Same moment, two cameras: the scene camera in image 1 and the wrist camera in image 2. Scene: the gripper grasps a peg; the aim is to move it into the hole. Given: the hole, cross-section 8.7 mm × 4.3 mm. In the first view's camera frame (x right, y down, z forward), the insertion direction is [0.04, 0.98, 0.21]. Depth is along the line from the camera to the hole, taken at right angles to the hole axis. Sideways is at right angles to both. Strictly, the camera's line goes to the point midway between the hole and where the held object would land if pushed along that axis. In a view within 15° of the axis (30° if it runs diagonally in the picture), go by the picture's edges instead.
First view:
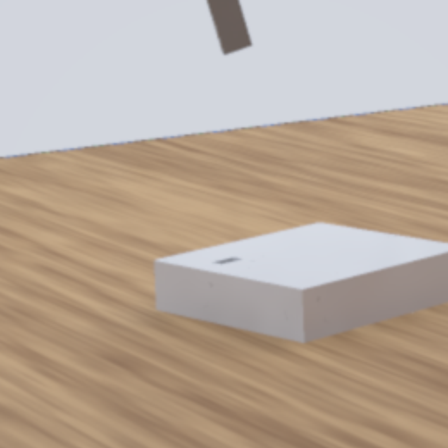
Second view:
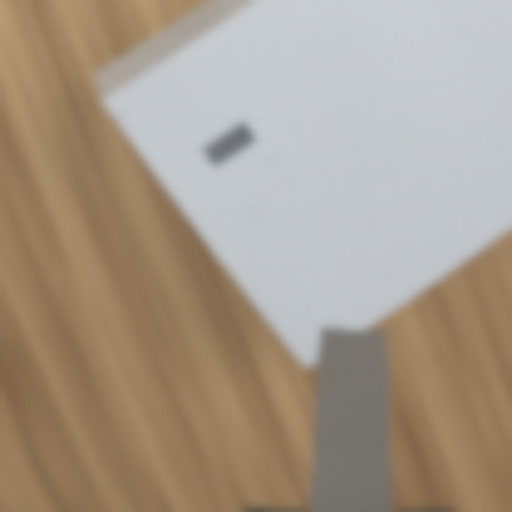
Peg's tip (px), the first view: (237, 48)
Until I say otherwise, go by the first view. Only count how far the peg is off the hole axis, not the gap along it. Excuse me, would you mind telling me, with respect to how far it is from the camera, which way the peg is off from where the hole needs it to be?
Too near the camera
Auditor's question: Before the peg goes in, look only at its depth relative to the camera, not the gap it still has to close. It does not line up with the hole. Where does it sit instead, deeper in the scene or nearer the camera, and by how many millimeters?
Nearer the camera, 6.2 mm
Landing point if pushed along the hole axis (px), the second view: (253, 181)
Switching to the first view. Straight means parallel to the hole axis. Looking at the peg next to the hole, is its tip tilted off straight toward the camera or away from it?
Its tip is tilted off away from the camera.
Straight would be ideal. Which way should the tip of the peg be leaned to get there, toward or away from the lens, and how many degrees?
Toward the lens, 10°
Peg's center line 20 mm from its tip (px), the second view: (351, 431)
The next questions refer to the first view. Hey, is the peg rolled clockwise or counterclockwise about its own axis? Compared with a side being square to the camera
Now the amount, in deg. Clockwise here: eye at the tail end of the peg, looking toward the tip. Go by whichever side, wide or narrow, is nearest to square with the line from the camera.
8° counterclockwise
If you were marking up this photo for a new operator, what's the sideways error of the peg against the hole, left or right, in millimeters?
Right, 5.3 mm
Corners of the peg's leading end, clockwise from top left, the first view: (221, 52), (249, 42), (252, 45), (224, 55)
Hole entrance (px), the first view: (227, 260)
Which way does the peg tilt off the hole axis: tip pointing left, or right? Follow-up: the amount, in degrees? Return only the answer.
14° right
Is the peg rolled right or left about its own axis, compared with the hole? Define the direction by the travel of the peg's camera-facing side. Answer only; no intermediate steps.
Left
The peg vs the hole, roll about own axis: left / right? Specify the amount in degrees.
32° left
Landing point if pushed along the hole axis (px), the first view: (245, 264)
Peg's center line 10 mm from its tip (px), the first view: (227, 16)
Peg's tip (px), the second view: (353, 341)
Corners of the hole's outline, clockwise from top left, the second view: (200, 149), (243, 120), (257, 140), (214, 168)
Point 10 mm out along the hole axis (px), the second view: (240, 164)
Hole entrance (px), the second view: (229, 144)
